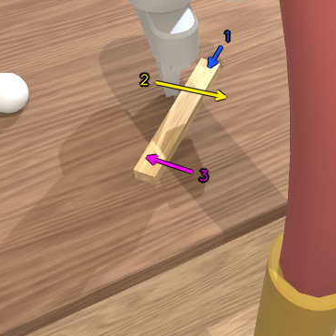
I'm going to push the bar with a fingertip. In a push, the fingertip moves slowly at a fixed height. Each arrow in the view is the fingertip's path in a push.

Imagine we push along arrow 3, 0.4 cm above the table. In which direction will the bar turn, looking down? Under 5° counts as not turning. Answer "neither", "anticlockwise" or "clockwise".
clockwise
